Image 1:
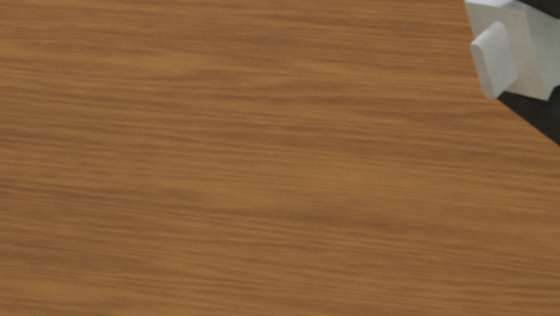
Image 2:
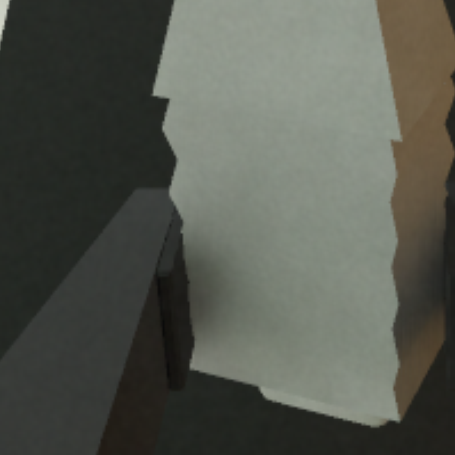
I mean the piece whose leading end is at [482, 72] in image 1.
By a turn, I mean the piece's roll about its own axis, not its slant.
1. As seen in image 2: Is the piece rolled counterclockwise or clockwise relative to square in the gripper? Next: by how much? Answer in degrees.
clockwise, 20°
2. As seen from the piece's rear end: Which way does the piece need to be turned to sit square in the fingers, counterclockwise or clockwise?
counterclockwise
